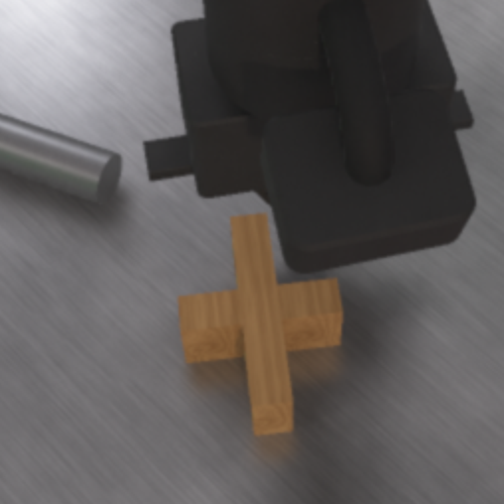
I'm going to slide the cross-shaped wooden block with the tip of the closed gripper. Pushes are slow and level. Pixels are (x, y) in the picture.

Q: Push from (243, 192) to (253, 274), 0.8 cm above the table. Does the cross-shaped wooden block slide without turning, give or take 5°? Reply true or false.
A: true
